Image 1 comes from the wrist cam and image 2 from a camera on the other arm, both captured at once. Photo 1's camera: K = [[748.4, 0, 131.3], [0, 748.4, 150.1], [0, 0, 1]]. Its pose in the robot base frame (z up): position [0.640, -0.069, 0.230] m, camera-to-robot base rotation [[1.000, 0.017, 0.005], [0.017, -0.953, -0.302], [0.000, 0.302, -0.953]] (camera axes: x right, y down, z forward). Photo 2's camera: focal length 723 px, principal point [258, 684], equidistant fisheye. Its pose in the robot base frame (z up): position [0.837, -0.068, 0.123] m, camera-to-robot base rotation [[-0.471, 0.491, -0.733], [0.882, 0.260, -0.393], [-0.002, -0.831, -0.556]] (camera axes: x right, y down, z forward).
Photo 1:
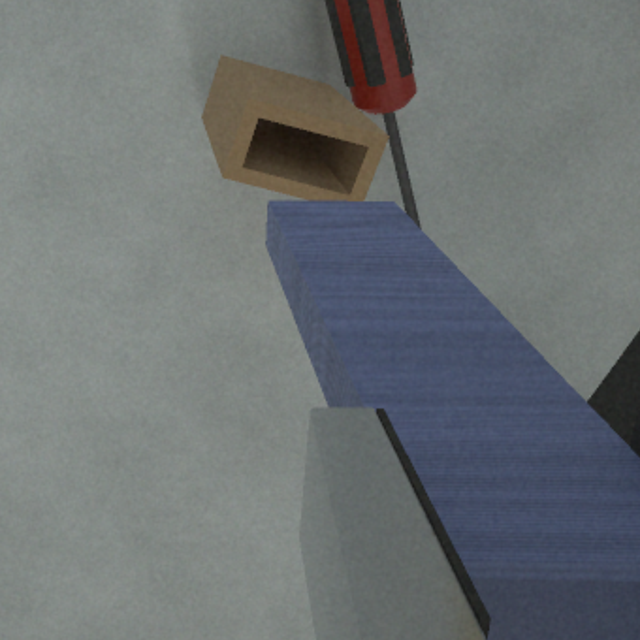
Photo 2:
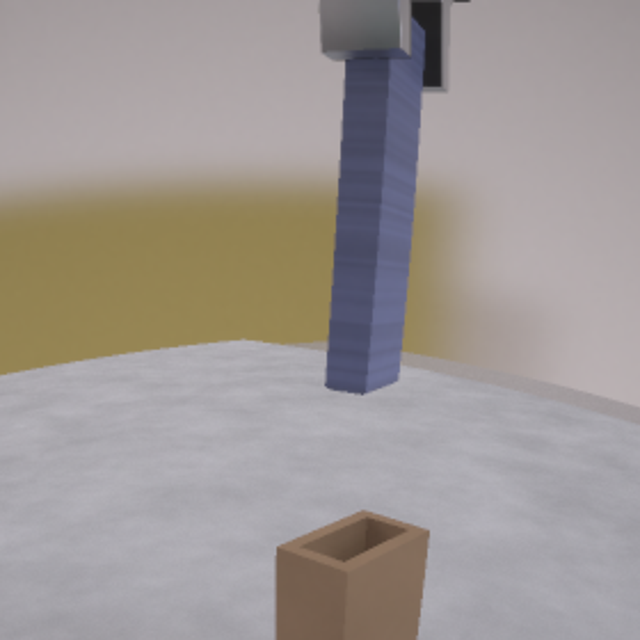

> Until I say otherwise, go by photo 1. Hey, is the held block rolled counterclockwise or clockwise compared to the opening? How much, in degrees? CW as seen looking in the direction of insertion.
15° counterclockwise
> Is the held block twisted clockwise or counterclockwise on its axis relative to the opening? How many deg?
15° counterclockwise
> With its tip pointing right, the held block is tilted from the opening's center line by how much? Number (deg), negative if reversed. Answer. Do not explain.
1
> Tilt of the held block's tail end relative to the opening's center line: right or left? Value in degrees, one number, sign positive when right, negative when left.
-1
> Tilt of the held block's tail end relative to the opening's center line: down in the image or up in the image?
Up
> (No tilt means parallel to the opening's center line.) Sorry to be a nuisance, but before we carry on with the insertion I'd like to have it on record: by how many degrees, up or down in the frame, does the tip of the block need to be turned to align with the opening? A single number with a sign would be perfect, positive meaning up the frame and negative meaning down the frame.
+2°
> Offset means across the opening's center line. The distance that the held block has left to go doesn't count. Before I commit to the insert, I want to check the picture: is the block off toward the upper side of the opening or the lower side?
It's off toward the lower side in the picture.
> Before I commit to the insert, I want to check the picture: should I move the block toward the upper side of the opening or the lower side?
Move it toward the upper side in the picture.
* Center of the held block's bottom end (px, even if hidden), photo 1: [328, 222]
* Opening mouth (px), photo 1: [305, 157]
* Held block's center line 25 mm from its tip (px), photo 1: [363, 276]
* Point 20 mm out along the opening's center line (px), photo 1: [325, 185]
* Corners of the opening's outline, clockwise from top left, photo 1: [258, 117], [368, 146], [350, 195], [242, 167]
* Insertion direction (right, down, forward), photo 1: [0.00, -0.30, 0.95]
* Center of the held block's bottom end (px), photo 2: [363, 386]
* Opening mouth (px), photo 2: [356, 537]
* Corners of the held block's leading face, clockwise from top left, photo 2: [329, 389], [364, 378], [393, 383], [363, 395]
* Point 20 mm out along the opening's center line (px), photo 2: [361, 458]
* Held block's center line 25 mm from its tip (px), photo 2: [372, 280]
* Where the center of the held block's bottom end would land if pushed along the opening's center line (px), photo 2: [355, 532]
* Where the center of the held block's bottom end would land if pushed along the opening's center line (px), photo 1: [290, 162]
